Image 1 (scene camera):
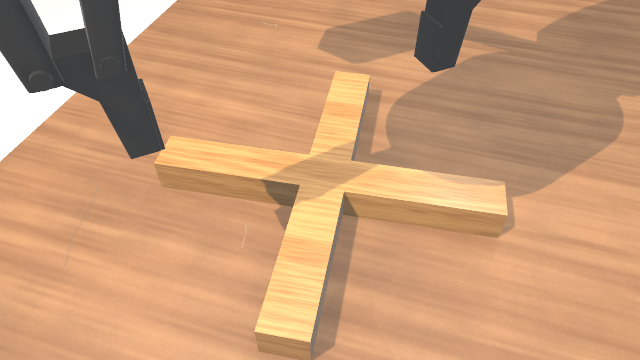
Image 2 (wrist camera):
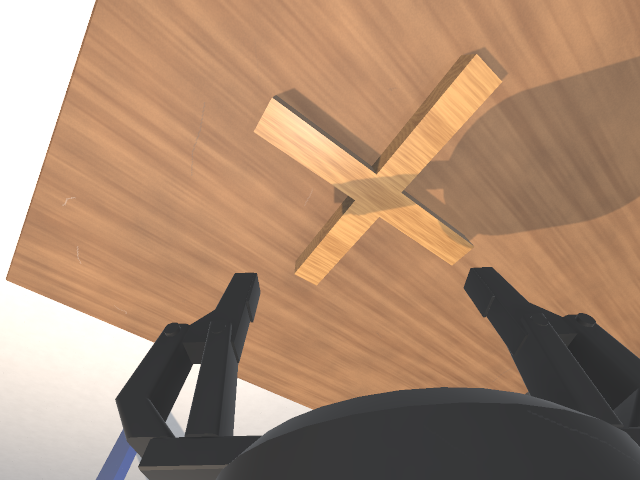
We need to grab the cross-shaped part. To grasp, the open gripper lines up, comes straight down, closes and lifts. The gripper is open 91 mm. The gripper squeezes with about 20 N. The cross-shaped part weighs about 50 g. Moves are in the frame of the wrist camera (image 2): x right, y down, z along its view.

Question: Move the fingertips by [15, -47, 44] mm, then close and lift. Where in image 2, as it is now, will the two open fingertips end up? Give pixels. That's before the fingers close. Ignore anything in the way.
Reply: [299, 193] and [450, 189]

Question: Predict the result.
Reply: It's held firmly, and lifts cleanly.

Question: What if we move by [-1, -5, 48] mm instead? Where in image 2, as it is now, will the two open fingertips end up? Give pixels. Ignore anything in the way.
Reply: [275, 262] and [422, 259]

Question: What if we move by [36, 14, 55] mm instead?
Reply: [333, 290] and [475, 286]

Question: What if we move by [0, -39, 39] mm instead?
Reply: [274, 205] and [430, 201]

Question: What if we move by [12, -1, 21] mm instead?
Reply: [291, 273] and [467, 269]

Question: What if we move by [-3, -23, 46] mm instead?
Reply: [271, 233] and [420, 230]

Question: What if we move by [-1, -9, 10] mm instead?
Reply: [262, 261] and [452, 256]

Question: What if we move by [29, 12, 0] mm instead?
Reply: [324, 309] and [531, 305]

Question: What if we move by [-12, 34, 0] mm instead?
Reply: [231, 359] and [439, 355]
